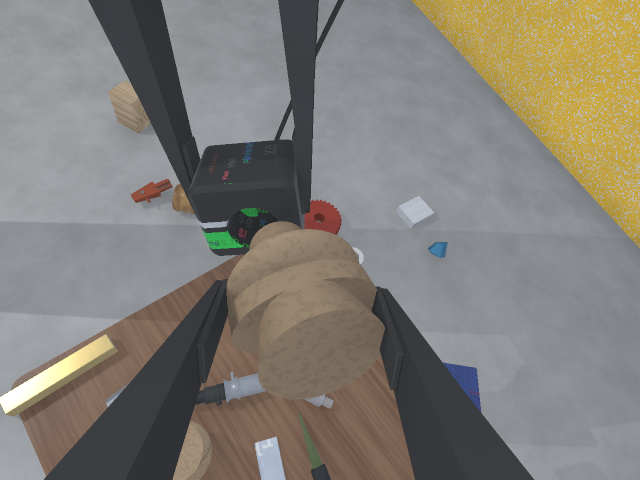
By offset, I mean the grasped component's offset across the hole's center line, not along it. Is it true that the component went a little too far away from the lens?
No
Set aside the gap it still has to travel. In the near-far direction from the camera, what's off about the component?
It's too near the camera.
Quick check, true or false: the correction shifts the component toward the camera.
False
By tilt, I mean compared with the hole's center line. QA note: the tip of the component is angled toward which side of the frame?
Left
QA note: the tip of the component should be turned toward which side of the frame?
Right
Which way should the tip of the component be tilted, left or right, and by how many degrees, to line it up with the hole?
Right, 17.0 degrees
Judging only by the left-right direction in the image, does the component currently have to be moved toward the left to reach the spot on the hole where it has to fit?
Yes
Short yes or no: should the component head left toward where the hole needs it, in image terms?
Yes
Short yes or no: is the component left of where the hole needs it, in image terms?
No
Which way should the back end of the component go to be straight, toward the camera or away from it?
Away from the camera, by 10.1°.
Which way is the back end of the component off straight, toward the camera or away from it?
Toward the camera, by 10.1°.
